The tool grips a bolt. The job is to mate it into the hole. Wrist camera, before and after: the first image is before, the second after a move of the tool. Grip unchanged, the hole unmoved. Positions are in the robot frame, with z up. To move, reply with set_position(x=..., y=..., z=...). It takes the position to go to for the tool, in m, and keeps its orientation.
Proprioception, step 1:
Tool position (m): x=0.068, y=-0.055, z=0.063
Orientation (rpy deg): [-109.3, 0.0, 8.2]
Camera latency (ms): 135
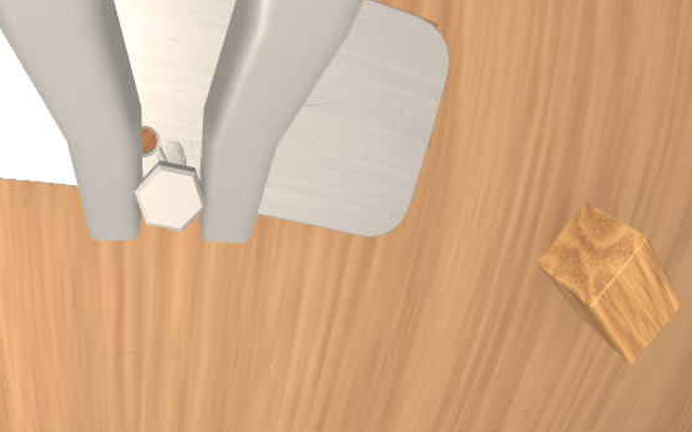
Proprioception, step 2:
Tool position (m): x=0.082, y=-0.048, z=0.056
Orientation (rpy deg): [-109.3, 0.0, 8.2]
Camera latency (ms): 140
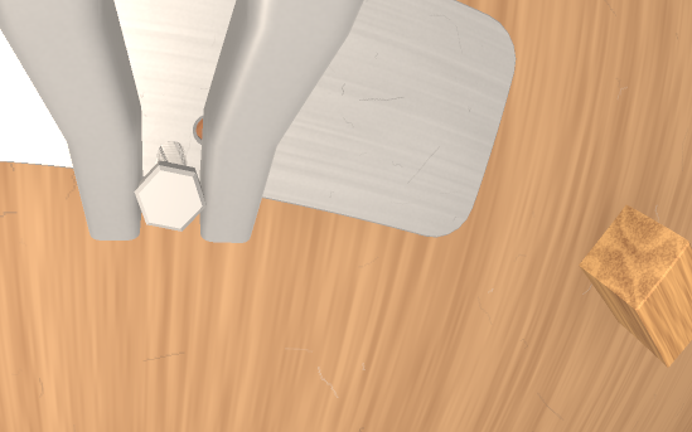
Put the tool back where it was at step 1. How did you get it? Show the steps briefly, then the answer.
Now at x=0.082, y=-0.048, z=0.056
Move by x=-0.014, y=-0.007, z=0.007
x: 0.082 - 0.014 = 0.068
y: -0.048 - 0.007 = -0.055
z: 0.056 + 0.007 = 0.063
Answer: set_position(x=0.068, y=-0.055, z=0.063)
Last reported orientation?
[-109.3, 0.0, 8.2]
